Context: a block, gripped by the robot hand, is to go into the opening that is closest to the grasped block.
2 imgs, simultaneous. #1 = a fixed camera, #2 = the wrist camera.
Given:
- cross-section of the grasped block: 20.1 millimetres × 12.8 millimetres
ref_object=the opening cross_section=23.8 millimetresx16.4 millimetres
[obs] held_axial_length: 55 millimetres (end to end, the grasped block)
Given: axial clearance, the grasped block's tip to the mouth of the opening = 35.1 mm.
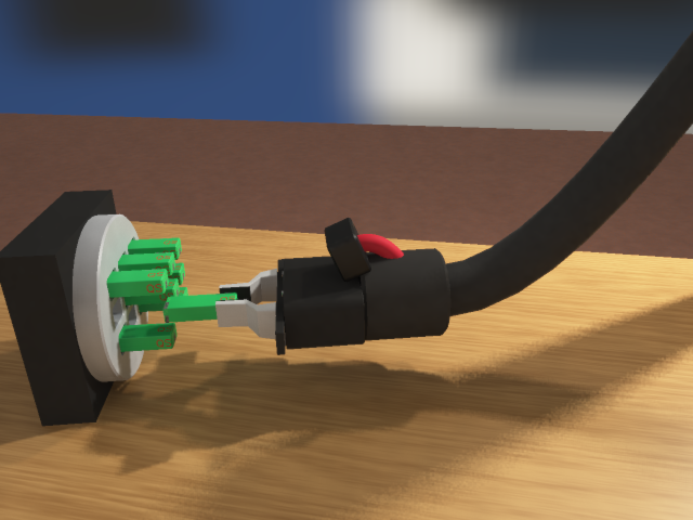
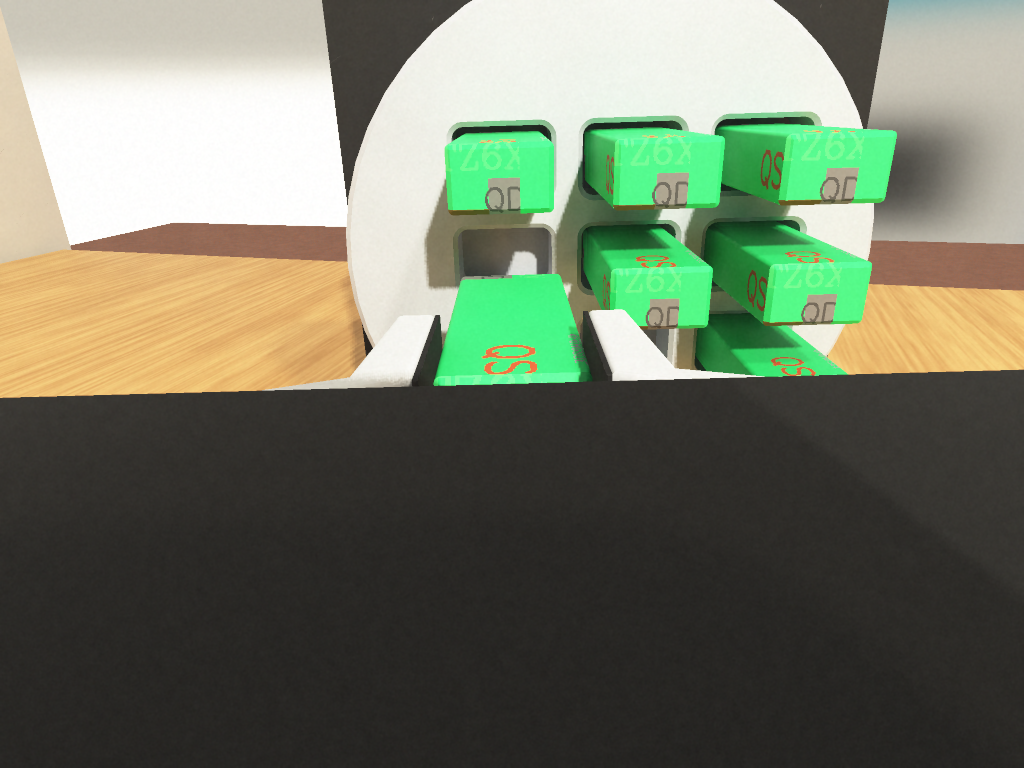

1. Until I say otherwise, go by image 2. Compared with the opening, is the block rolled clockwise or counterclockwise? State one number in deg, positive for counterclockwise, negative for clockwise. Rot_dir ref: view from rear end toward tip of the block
0.0
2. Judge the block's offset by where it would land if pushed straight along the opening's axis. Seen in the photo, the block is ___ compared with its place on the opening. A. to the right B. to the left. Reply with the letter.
A
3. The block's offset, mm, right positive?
1.5 mm
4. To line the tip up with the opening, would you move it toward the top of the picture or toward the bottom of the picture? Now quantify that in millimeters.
up, 1.1 mm
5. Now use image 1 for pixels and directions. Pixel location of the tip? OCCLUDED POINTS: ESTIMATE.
(165, 309)
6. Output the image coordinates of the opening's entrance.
(118, 312)
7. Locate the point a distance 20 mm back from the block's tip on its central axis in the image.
(191, 308)
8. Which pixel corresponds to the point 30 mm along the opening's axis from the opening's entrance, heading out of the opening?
(158, 309)
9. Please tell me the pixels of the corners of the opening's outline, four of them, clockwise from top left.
(120, 295), (124, 313), (116, 329), (112, 310)
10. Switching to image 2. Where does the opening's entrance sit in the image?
(505, 261)
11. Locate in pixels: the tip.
(511, 304)
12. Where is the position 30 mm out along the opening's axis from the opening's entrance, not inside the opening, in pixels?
(504, 293)
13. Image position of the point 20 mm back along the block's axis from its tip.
(512, 336)
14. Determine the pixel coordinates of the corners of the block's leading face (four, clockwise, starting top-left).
(466, 280), (555, 277), (555, 328), (469, 330)
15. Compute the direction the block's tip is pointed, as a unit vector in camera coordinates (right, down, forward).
[-0.01, -0.39, 0.92]
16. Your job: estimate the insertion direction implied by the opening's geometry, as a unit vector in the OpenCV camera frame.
[0.00, -0.39, 0.92]
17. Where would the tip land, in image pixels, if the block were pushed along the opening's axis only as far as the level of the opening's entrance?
(511, 266)
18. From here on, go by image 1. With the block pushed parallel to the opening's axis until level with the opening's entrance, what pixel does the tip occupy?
(119, 312)
